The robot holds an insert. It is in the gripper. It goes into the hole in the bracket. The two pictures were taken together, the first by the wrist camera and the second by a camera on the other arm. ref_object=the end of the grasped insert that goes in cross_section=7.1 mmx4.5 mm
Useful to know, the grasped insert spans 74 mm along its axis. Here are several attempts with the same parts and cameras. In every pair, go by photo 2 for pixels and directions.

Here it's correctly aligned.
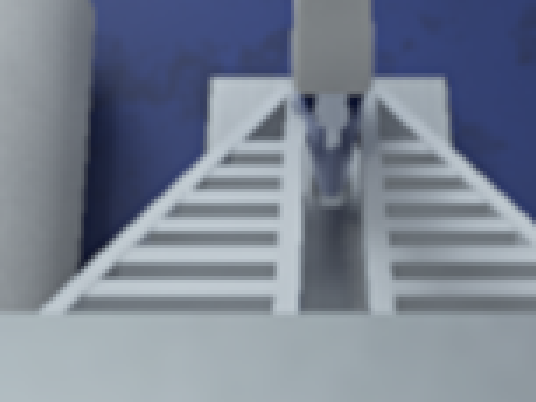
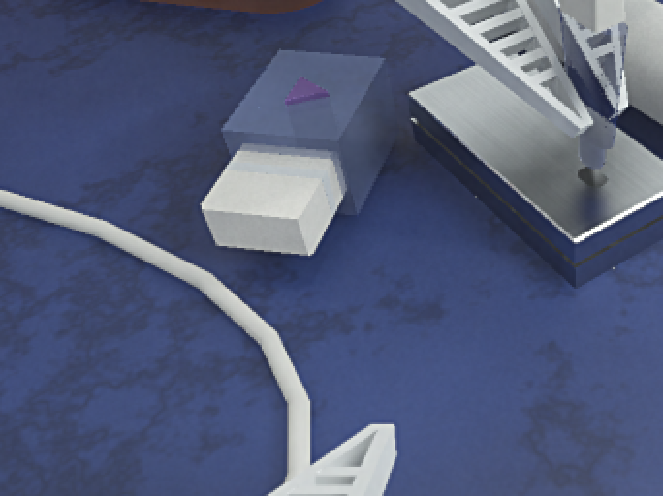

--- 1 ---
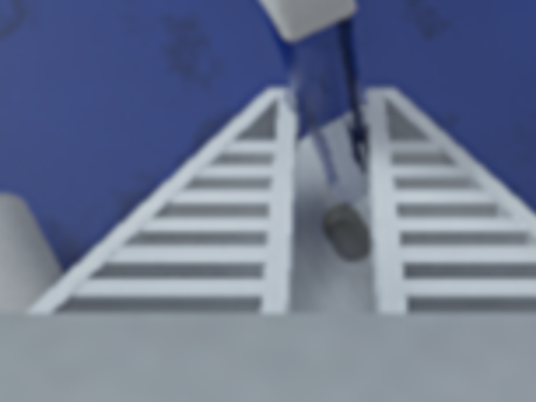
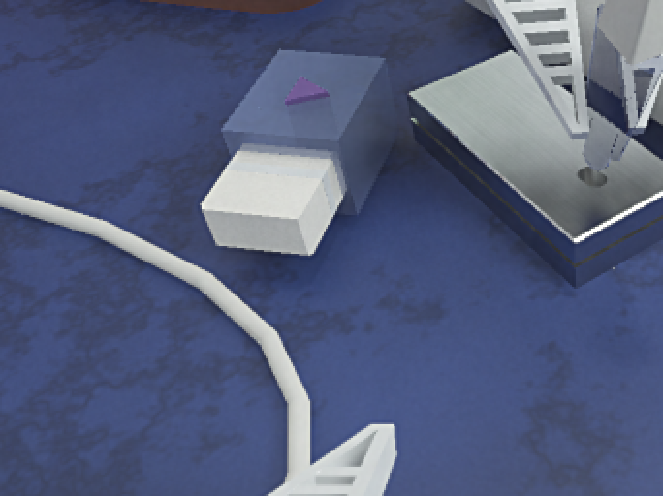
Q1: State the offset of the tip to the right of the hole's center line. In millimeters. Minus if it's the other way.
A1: 1
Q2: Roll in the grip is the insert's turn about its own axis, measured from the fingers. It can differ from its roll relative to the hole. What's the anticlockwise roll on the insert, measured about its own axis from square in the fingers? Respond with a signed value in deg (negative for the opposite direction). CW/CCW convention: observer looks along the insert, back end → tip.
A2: 25
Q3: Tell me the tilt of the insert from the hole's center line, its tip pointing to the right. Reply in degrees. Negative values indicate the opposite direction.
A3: -10
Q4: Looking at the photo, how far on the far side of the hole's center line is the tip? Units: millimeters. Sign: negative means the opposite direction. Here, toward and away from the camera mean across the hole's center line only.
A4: -4
